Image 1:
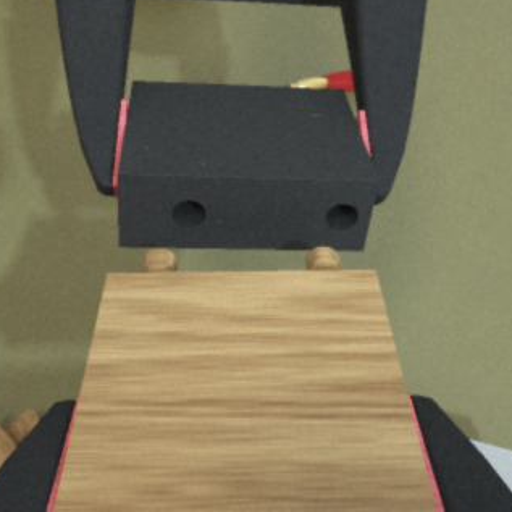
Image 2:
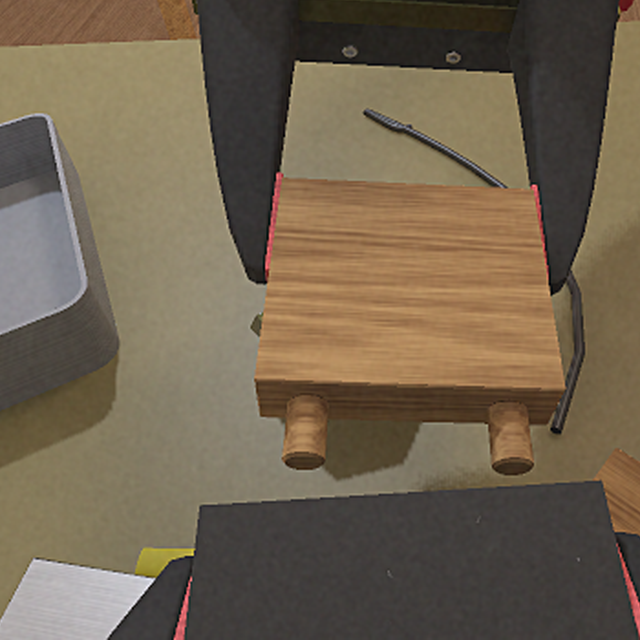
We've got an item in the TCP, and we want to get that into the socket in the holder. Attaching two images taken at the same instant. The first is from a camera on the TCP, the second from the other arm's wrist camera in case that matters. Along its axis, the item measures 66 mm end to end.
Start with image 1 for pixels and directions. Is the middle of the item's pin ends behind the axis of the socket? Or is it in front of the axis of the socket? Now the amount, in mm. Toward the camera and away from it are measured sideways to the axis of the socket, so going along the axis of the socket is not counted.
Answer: 4 mm behind
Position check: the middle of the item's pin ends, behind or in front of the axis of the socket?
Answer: Behind
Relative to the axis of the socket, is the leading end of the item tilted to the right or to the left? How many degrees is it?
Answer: 3 deg right
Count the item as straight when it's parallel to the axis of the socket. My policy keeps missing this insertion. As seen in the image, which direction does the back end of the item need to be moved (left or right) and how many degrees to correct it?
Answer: Right, 3 degrees
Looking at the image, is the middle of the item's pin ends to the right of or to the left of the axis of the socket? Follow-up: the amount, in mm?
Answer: 8 mm left
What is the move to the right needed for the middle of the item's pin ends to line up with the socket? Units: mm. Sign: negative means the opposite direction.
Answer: 8
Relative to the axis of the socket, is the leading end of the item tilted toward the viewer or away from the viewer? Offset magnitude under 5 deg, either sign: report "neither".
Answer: neither
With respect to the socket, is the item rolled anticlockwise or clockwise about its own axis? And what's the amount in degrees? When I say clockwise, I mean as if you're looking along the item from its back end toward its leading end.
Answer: 5 deg anticlockwise
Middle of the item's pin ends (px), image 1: (241, 258)
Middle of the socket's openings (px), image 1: (266, 215)
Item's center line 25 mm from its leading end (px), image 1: (242, 338)
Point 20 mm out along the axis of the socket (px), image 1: (274, 270)
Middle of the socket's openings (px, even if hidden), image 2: (374, 519)
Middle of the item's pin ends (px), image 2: (409, 466)
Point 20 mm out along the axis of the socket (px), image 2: (370, 412)
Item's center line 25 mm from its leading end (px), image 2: (407, 350)
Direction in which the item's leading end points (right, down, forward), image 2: [0.00, 0.74, -0.67]
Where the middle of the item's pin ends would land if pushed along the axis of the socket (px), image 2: (412, 525)
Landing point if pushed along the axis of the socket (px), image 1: (238, 229)
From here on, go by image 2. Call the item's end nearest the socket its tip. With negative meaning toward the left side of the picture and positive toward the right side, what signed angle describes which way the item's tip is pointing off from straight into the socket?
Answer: -3°
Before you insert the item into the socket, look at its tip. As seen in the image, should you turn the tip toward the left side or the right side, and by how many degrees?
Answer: The right side, 3 degrees
